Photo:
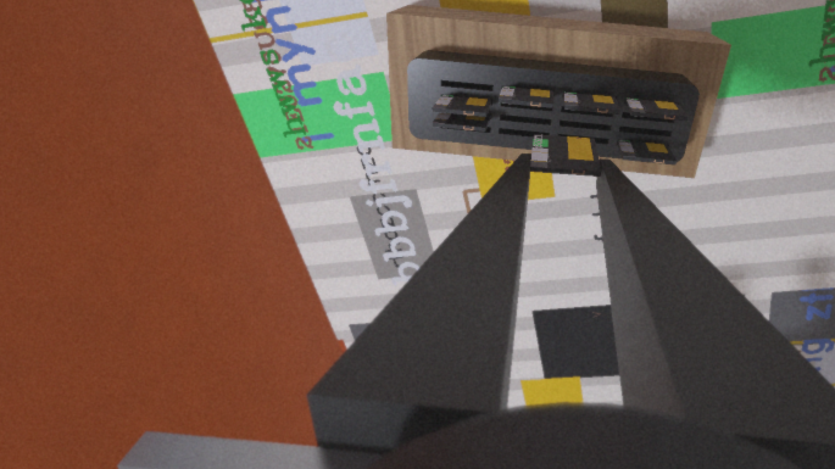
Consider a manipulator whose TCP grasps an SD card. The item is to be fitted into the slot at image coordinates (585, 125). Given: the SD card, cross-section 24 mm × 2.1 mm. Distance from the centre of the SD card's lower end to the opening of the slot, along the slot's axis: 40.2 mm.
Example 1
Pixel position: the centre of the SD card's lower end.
(563, 138)

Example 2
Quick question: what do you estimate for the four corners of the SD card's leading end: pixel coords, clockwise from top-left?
(533, 134), (594, 138), (593, 143), (533, 139)

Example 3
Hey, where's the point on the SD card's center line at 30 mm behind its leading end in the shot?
(565, 169)

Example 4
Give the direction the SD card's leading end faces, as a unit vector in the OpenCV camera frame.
[0.07, -0.45, 0.89]

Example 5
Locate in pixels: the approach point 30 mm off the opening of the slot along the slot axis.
(589, 148)

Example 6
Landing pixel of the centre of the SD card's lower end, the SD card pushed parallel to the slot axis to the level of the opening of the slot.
(562, 108)

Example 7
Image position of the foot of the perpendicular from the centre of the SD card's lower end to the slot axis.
(590, 158)

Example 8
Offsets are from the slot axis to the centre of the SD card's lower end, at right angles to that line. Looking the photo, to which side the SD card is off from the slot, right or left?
Left

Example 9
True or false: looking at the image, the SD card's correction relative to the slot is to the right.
True

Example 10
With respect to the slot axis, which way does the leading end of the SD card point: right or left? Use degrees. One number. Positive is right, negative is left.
0

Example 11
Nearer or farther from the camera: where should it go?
farther
